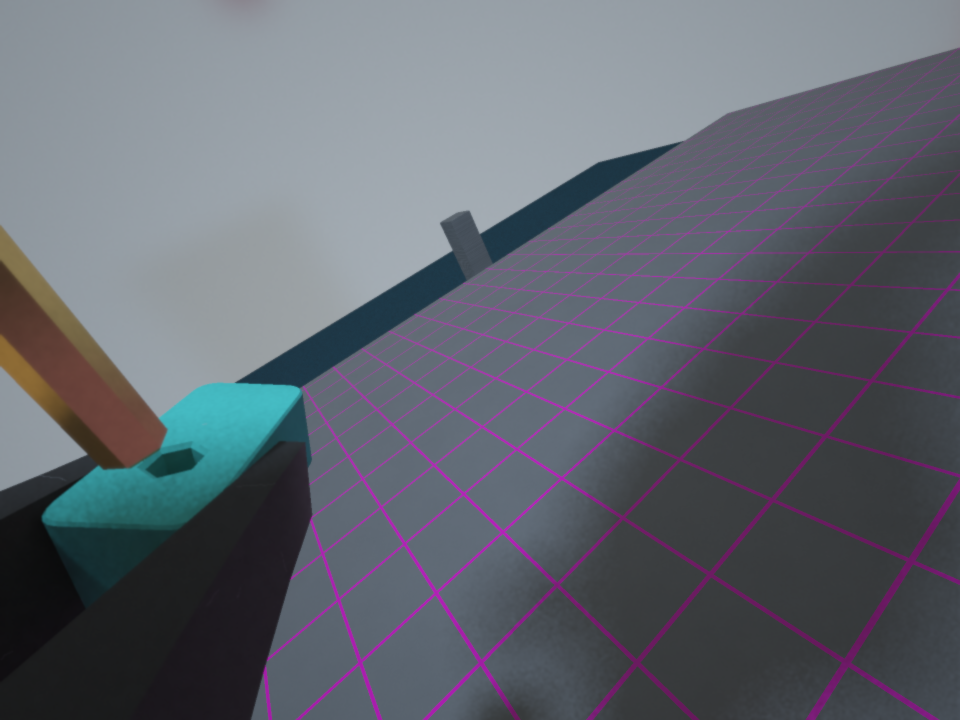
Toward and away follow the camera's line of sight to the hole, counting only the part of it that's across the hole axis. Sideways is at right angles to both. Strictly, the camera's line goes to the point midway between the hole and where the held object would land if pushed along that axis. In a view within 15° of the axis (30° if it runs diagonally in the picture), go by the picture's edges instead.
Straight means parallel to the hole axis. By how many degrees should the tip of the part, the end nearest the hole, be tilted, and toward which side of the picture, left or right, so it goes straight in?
17° to the left
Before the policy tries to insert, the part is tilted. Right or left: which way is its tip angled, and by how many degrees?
Right, 17 degrees
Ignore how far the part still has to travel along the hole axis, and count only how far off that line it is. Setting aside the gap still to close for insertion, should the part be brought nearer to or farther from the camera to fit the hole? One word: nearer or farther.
farther
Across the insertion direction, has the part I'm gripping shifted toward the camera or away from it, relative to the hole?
It has shifted toward the camera.
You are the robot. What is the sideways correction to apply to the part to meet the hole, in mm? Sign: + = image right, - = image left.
+3 mm
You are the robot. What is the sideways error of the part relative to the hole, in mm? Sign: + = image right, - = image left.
-3 mm
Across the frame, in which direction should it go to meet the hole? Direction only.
right
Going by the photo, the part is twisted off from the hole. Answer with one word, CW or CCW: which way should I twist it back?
CW
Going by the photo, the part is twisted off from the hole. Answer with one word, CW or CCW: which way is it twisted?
CCW
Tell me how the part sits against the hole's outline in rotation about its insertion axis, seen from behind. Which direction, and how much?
Counterclockwise, 21 degrees
